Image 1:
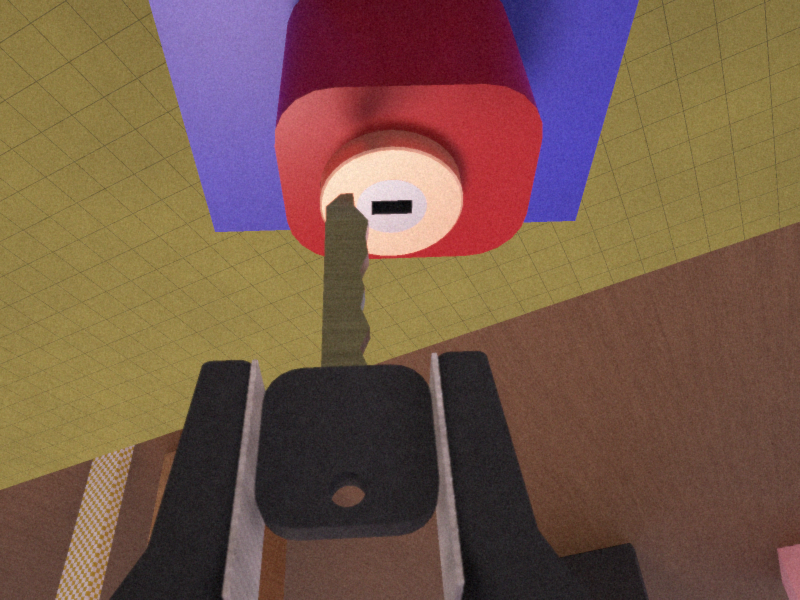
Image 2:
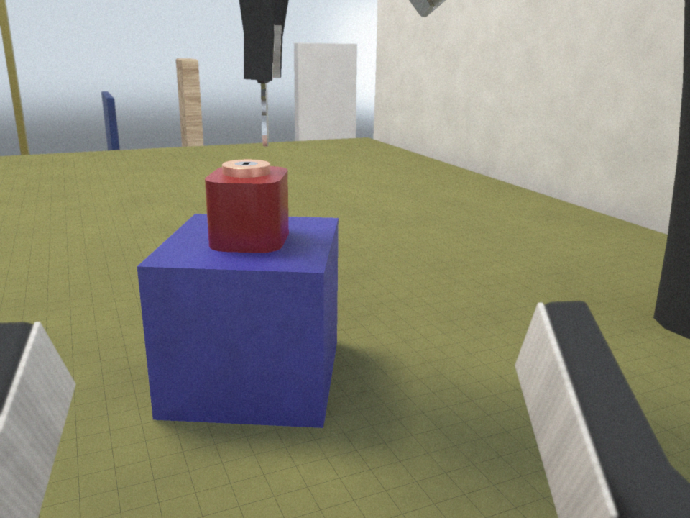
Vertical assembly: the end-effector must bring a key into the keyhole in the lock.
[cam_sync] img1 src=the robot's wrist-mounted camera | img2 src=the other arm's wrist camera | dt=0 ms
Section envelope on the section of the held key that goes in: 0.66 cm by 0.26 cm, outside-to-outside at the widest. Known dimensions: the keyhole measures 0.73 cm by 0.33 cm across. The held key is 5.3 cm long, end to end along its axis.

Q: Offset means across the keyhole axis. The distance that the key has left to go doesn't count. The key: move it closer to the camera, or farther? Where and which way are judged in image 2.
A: Closer
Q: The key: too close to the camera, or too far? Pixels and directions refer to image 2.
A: Too far
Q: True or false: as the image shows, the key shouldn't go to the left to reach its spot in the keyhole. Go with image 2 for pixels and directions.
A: False
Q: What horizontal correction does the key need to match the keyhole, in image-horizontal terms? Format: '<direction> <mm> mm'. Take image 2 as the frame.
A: left 10.7 mm
